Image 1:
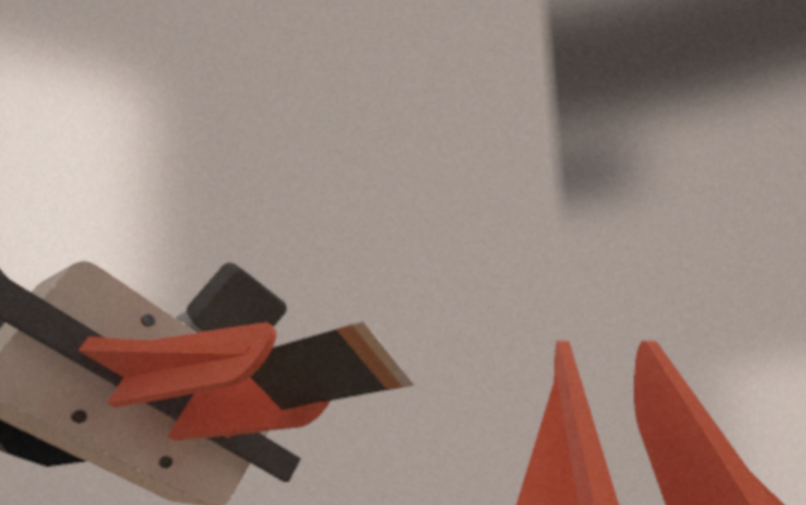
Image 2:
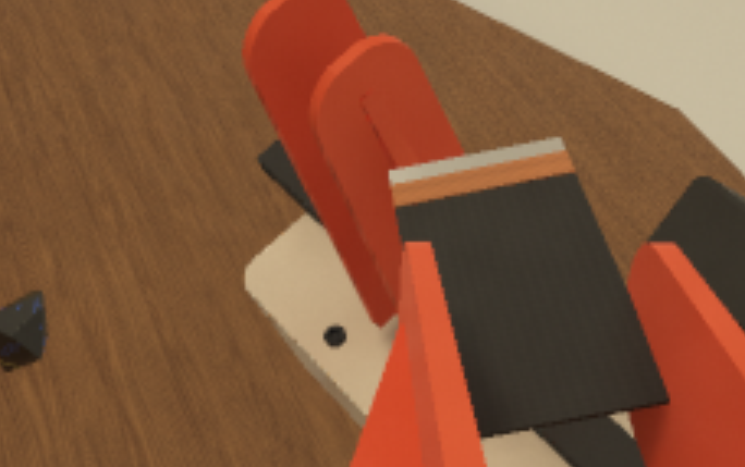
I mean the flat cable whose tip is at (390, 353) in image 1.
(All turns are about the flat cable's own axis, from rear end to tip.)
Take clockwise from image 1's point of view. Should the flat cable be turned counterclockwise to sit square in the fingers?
Yes

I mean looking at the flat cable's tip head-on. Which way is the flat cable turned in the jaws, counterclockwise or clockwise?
Clockwise
